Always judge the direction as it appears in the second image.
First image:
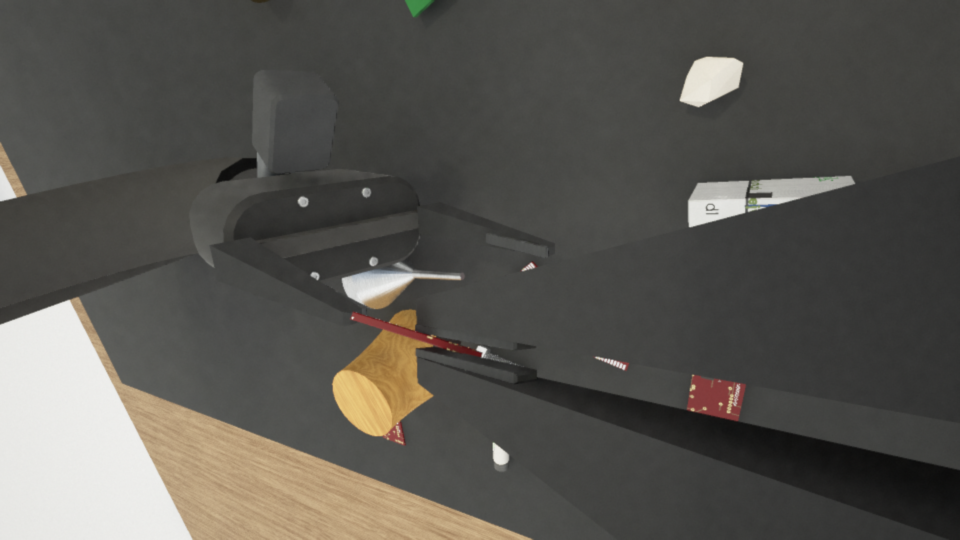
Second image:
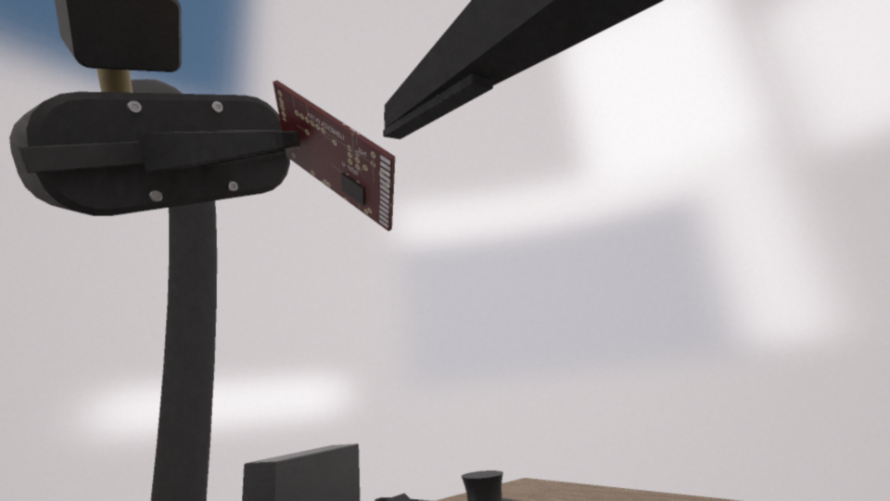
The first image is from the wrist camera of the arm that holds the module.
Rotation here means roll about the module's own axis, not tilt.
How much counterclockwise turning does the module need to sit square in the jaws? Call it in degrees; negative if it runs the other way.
-18
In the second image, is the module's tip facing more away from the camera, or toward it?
Toward
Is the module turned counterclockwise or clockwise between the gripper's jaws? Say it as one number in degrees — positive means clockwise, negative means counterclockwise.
-18
